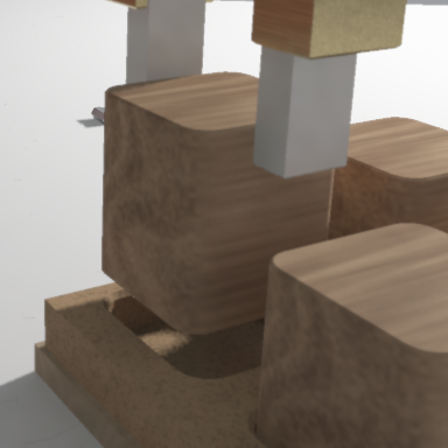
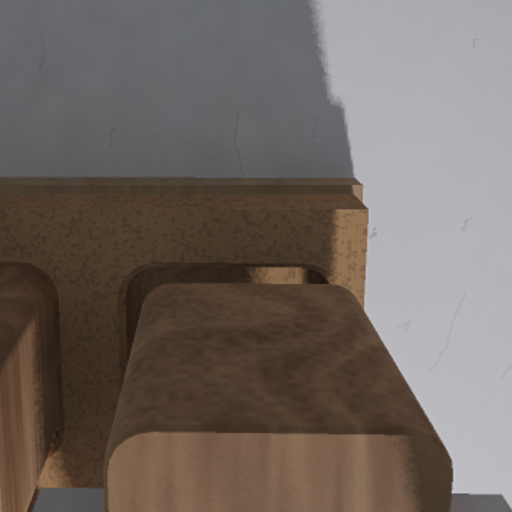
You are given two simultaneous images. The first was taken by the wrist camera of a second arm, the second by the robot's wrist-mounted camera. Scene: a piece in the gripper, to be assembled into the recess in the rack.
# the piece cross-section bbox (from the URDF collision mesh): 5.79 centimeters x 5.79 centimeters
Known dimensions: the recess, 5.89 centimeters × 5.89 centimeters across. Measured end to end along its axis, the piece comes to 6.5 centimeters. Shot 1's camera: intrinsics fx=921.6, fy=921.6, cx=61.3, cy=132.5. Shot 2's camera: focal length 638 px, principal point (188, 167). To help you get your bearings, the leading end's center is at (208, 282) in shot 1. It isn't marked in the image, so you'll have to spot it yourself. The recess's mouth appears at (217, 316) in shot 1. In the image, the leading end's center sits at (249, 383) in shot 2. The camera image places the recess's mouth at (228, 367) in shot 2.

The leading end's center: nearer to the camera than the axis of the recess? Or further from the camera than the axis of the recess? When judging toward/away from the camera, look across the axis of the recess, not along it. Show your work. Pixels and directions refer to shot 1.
Shot 1: leading end at (208, 282), recess at (217, 316)
Shot 2: leading end at (249, 383), recess at (228, 367)
Let g be the gap along the axis, d the offset away from shot 1's camera, and s the offset to the right in shot 1
s ≈ -3.9 mm
In shot 1 it looks 10.9 mm out along the axis: 0.88 g + 0.47 d = 10.9
In shot 2 it looks 5.4 mm across the axis (right is positive): 0.74 d - 0.67 s = 5.4
Solving: g = 10.4 mm, d = 3.8 mm
So: further

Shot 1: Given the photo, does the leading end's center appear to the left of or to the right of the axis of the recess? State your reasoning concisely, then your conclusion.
Leading end at (208, 282), recess at (217, 316)
Gap along the axis ≈ 10.4 mm
Pushed straight in, it lands at (206, 309)
Its miss has a component of 11.7 px to the left
Scale that way ≈ 2.98 px/mm
Offset = 11.7 / 2.98 = 3.9 mm
So: left
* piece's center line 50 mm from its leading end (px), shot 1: (216, 142)
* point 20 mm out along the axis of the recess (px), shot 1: (221, 262)
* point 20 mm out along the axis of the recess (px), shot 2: (231, 405)
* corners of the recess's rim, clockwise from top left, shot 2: (124, 269), (335, 270), (328, 460), (128, 458)
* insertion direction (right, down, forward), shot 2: [0.03, -0.19, 0.98]
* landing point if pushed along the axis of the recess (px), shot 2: (247, 364)

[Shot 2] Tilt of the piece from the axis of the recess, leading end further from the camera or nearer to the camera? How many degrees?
0°
